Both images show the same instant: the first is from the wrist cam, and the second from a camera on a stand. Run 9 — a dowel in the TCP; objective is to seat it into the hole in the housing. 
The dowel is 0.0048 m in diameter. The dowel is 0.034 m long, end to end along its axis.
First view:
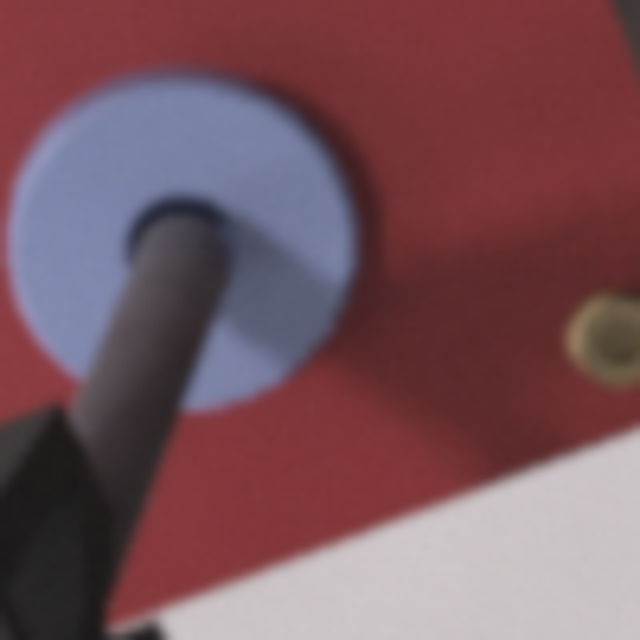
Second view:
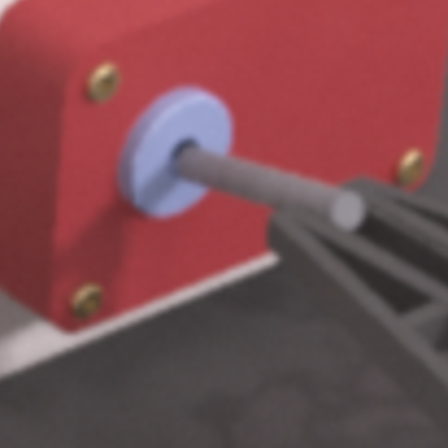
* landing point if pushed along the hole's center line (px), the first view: x=184, y=248

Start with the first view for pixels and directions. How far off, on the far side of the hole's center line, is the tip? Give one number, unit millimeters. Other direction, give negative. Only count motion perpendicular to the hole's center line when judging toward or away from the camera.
0.0
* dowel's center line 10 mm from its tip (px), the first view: x=143, y=368
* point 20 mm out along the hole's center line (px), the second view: x=286, y=224
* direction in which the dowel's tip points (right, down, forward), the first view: [0.26, -0.46, 0.85]
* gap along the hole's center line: 1.8 mm
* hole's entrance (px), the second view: x=182, y=157
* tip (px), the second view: x=191, y=164
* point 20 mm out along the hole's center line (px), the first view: x=203, y=393
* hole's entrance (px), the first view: x=182, y=249
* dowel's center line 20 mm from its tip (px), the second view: x=281, y=191
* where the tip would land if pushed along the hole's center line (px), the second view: x=182, y=158
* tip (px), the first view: x=186, y=260

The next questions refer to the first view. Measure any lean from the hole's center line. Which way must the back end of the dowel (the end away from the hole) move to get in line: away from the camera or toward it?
Toward it

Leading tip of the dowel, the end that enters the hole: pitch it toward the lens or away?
Away

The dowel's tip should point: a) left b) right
a

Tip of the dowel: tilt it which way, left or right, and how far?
16° to the left

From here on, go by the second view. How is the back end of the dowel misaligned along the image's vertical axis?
Tilted up

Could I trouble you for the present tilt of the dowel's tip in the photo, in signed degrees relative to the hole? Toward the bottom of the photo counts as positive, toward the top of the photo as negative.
+9°
